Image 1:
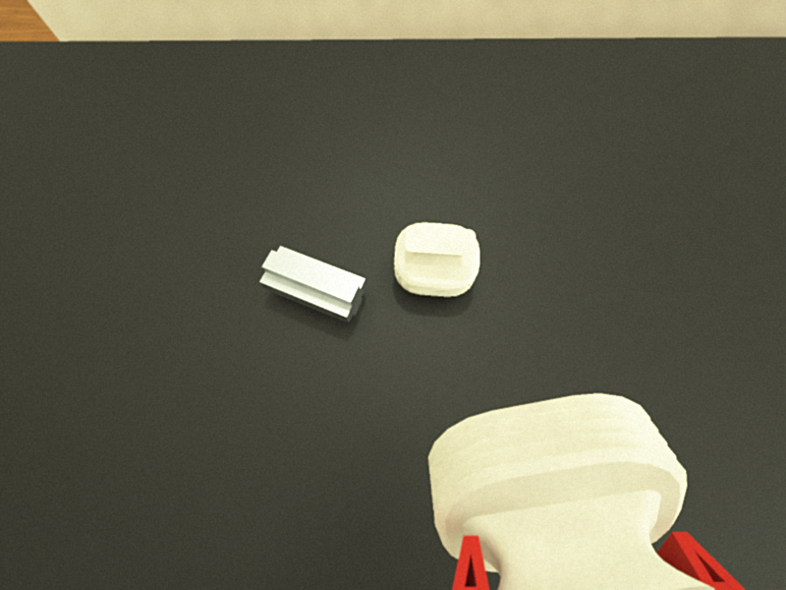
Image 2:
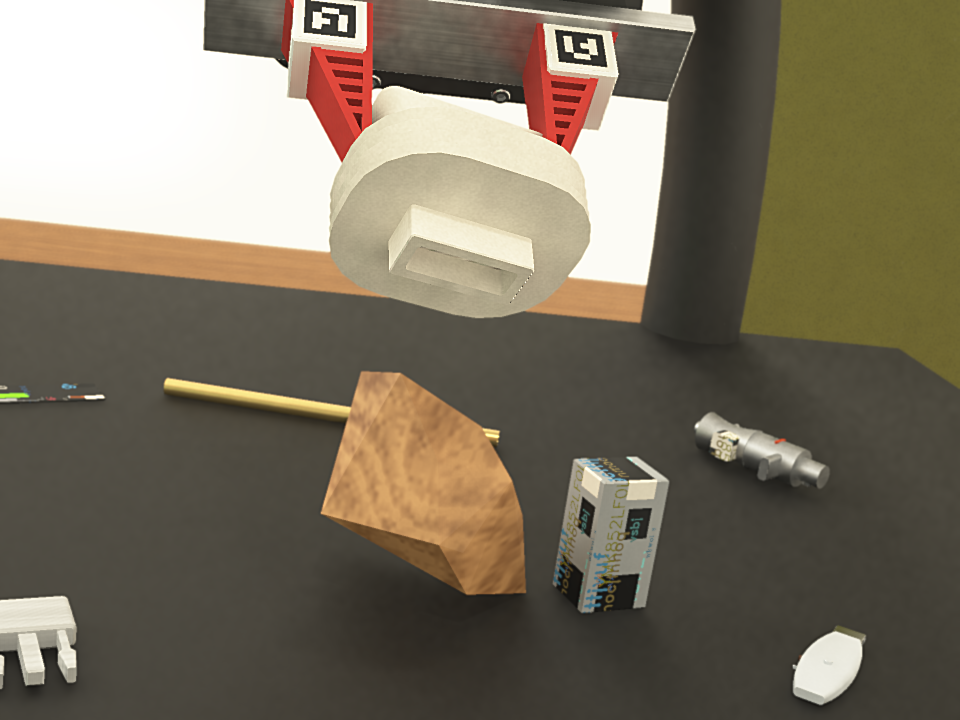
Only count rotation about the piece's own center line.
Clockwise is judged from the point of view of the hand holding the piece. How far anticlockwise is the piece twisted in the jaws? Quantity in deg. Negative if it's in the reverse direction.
15
